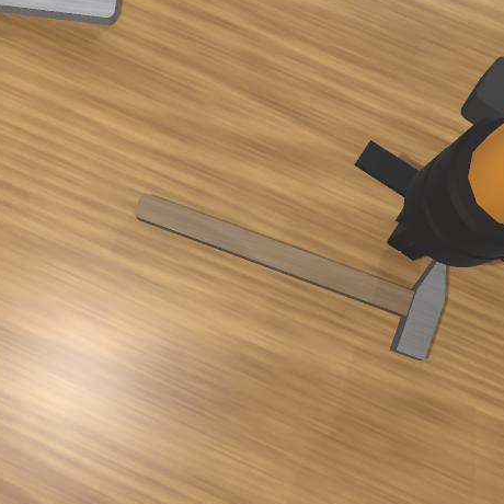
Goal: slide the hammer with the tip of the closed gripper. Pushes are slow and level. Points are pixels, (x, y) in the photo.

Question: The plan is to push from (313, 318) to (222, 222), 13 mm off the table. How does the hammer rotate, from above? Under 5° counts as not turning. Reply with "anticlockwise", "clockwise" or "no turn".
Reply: clockwise
